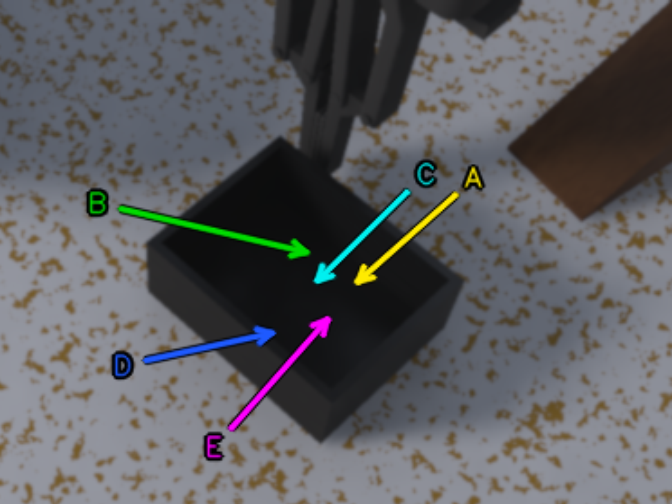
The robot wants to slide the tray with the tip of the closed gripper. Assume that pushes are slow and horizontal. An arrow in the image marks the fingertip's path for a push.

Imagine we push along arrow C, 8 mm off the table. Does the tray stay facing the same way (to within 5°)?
Yes.
